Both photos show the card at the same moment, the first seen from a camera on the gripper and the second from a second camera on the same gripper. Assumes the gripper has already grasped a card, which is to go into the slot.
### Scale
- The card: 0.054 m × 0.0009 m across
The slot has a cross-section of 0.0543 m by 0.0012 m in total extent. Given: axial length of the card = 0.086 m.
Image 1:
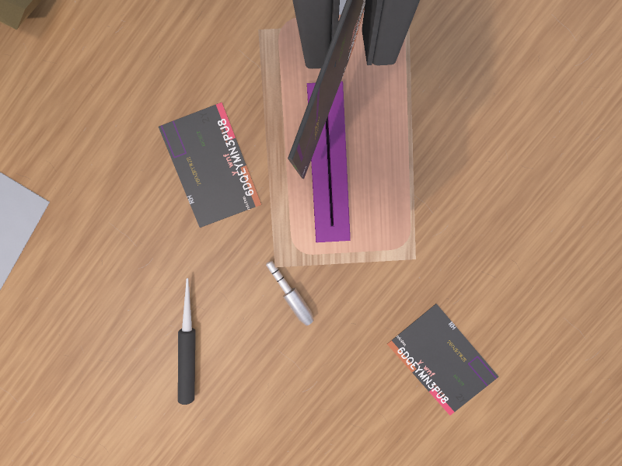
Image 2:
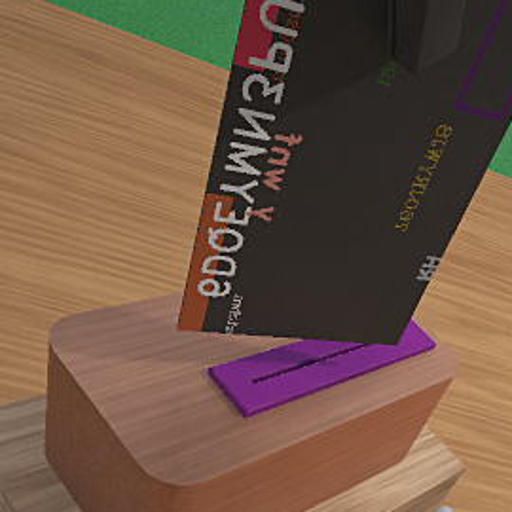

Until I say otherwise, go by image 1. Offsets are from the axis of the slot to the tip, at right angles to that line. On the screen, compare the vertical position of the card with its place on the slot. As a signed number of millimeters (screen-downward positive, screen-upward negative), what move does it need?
+18 mm
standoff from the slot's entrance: 11 mm
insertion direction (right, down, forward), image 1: [-0.01, -0.11, 0.99]
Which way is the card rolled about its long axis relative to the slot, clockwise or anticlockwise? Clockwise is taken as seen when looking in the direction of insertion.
clockwise
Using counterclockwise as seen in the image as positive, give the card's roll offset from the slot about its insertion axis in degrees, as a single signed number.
-24.3
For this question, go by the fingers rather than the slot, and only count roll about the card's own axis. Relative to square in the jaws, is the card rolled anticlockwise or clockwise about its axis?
clockwise
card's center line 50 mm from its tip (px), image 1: (334, 74)
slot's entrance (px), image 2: (335, 353)
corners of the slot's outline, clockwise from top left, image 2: (254, 378), (400, 330), (402, 333), (257, 381)
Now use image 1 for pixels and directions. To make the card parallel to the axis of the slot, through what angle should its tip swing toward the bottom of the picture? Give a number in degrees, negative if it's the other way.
0.0
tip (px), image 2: (295, 337)
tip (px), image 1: (327, 114)
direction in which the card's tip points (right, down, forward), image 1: [-0.01, -0.11, 0.99]
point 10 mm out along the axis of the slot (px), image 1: (330, 161)
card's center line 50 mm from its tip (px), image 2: (369, 136)
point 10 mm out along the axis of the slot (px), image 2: (348, 324)
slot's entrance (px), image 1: (329, 163)
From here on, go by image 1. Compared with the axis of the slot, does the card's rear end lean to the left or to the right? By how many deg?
0.0°
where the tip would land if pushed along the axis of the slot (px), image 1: (326, 120)
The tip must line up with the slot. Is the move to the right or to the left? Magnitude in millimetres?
right, 1 mm
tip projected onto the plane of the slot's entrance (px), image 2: (282, 372)
